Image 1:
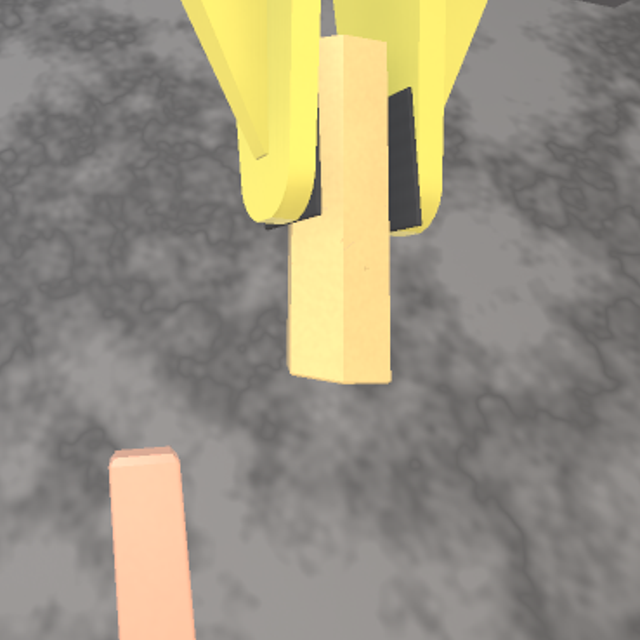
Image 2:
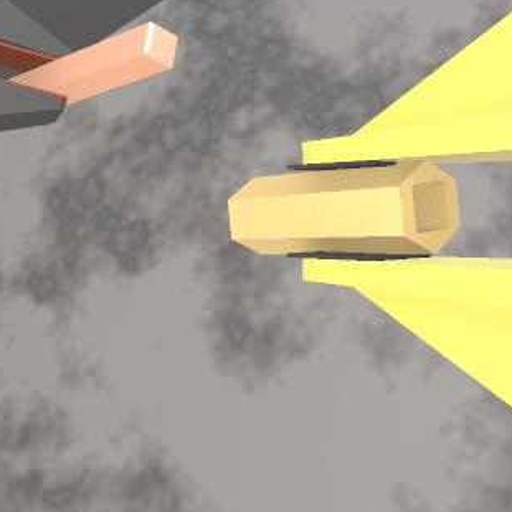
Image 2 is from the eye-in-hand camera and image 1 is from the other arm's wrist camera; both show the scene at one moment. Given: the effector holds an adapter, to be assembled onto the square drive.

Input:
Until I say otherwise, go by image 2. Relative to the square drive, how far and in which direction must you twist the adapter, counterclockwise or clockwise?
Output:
Twist it 22° clockwise.
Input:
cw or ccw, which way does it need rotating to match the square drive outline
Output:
cw
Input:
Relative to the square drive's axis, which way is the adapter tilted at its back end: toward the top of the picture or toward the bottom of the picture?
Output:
Down
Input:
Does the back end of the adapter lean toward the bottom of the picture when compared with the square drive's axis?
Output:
Yes
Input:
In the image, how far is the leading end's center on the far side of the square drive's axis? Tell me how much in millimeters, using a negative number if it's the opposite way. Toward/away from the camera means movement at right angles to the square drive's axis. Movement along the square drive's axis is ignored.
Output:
6
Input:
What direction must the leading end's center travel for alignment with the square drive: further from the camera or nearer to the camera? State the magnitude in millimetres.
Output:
6 mm nearer
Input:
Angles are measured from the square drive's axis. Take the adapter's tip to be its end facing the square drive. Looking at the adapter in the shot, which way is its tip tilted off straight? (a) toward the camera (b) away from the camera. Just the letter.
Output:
b
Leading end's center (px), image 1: [336, 374]
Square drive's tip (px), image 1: [143, 451]
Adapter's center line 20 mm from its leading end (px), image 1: [336, 212]
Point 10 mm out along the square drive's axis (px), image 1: [134, 339]
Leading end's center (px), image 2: [256, 216]
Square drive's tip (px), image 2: [163, 44]
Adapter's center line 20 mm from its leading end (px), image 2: [329, 212]
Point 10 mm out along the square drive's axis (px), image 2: [202, 29]
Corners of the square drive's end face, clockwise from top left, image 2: [153, 23], [177, 36], [173, 64], [148, 51]
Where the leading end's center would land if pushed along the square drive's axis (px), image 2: [239, 218]
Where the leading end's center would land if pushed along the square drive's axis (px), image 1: [342, 410]
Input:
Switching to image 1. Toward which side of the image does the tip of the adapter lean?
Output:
Left
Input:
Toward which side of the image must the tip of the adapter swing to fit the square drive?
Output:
Right
